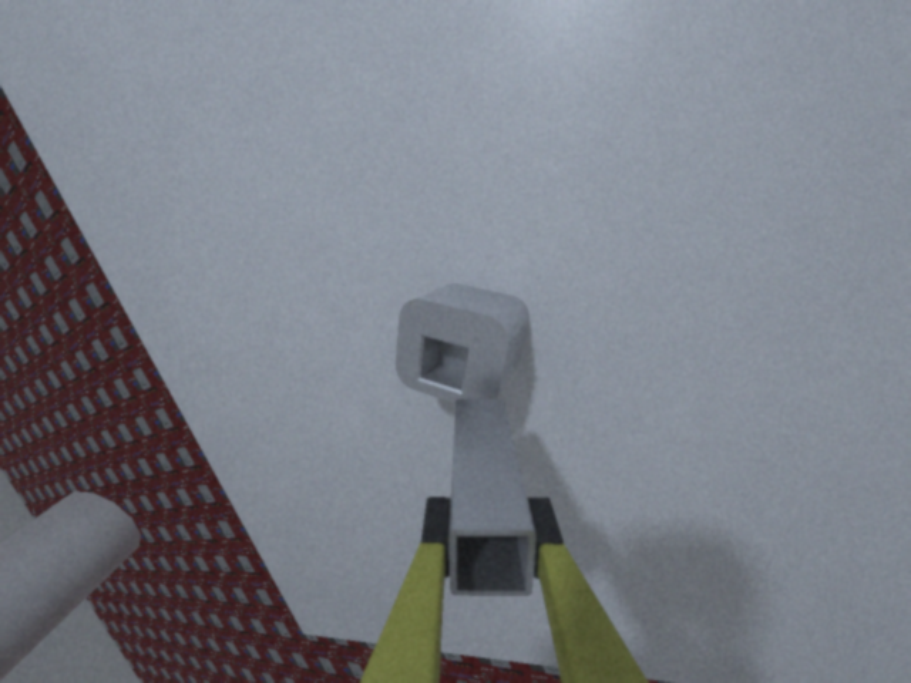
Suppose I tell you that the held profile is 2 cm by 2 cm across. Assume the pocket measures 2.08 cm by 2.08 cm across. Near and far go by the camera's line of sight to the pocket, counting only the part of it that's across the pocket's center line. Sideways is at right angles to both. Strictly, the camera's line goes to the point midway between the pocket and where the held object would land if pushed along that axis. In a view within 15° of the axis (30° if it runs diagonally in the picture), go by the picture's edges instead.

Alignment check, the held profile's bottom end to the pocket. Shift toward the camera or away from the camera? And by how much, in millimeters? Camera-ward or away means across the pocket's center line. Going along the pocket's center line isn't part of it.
0.7 mm toward
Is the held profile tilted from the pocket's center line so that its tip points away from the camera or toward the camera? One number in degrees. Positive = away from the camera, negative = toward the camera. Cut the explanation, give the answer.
14
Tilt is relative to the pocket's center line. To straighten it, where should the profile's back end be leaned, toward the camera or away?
It should be leaned away from the camera.
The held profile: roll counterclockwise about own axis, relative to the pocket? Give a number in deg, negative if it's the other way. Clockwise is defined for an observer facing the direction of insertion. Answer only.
9
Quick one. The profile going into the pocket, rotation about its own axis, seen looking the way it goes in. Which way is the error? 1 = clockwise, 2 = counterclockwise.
2
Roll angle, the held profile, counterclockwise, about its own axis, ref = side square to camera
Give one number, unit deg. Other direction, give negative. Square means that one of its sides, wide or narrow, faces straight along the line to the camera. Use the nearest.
-5
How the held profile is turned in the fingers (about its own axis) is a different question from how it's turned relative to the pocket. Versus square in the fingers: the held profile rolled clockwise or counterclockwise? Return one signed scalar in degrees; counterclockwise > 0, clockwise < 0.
0
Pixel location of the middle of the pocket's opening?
(442, 364)
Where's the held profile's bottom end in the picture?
(479, 421)
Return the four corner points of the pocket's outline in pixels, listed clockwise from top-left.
(423, 337), (466, 349), (460, 391), (419, 378)
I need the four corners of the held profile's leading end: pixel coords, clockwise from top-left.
(455, 399), (504, 398), (503, 442), (455, 442)
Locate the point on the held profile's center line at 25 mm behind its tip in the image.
(482, 457)
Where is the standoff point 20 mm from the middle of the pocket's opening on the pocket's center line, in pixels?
(421, 382)
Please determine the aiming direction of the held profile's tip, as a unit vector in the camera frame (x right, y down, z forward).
[0.02, -0.29, 0.96]
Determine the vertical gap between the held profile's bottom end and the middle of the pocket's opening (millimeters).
12.2
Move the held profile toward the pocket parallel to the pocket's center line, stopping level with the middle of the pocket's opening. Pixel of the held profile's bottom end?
(488, 407)
